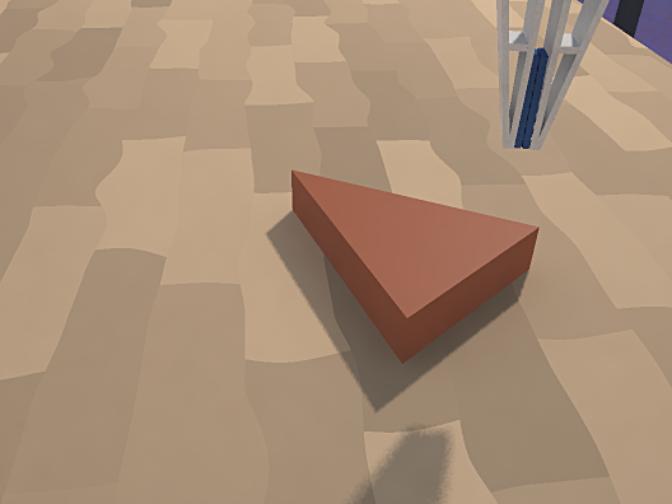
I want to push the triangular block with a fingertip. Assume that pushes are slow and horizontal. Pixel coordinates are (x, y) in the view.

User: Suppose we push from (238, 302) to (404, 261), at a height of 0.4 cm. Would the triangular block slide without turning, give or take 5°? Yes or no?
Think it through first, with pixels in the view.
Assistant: In the view, it goes mostly right.
The center of mass is at (405, 252). Projected to the push's height, it's at (404, 263).
The push's line passes through the center of mass.
Pushing right, through the center of mass, slides it with almost no turn.
Answer: Yes
